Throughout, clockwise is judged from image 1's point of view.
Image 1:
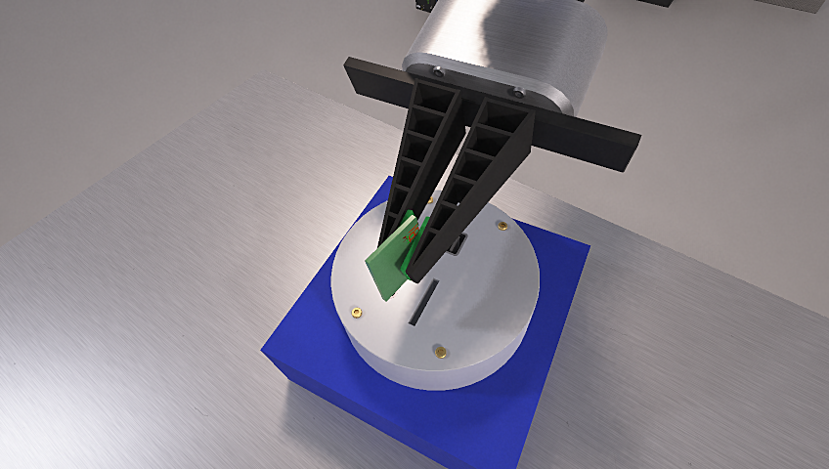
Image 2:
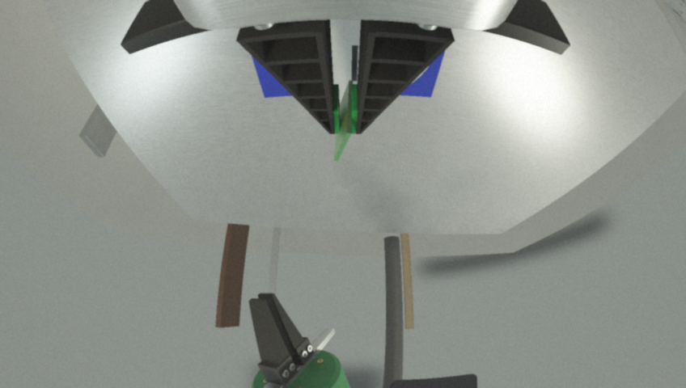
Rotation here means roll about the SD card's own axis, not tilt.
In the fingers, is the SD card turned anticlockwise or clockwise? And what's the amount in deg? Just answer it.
Clockwise, 15°
